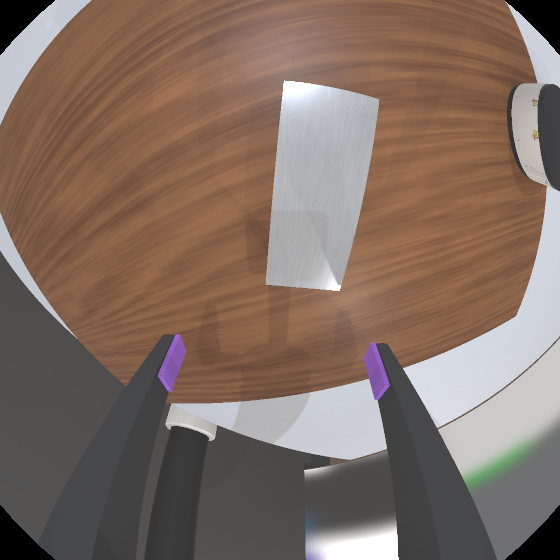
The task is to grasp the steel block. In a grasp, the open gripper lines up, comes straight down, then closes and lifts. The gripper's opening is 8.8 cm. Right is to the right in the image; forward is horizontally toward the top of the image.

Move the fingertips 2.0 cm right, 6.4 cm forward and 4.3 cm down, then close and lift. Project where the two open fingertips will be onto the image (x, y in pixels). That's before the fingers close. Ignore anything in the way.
(225, 181) and (399, 196)

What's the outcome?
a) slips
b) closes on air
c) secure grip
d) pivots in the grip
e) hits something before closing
c

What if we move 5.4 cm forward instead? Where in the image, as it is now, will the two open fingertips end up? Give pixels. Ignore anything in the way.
(148, 237) and (400, 247)

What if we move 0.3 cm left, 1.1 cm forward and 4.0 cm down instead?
(197, 278) and (348, 284)

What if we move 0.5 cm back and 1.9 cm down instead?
(196, 323) and (355, 329)

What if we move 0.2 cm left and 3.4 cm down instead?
(198, 299) and (347, 305)

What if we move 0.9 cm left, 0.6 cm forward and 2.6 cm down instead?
(182, 299) and (341, 306)

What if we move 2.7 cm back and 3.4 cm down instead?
(210, 331) and (343, 337)

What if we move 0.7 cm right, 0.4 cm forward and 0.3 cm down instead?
(195, 334) and (379, 340)

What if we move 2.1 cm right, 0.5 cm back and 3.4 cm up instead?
(213, 418) and (422, 408)
